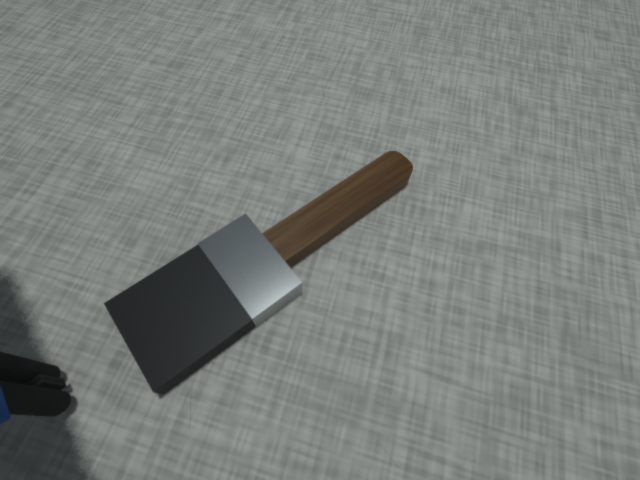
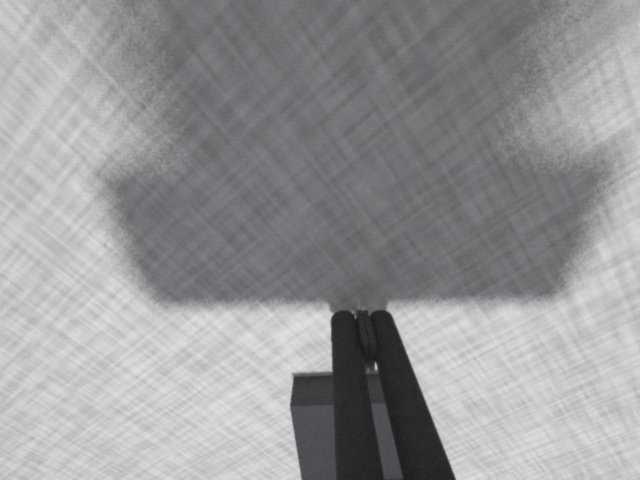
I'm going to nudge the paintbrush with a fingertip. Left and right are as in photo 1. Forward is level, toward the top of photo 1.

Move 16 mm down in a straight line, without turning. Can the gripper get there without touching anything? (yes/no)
no
